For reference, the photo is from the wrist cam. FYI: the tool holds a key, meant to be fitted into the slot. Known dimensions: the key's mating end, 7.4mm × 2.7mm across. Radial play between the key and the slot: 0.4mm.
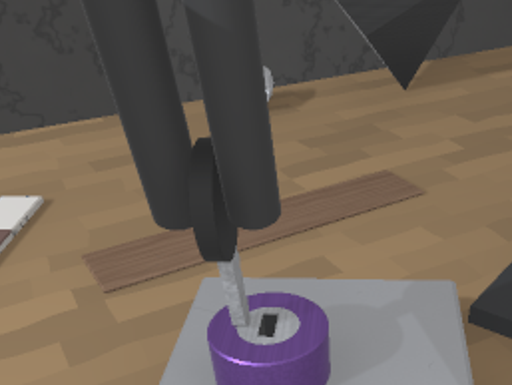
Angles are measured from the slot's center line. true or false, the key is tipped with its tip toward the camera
false
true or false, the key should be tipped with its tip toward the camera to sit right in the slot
true
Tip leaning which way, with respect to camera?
Away from the camera.
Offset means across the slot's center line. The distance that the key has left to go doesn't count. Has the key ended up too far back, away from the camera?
Yes
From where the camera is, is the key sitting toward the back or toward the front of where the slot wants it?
back
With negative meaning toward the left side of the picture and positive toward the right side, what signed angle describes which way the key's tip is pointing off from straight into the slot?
+2.6°
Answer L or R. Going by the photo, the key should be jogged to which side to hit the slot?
R
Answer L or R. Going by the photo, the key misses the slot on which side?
L
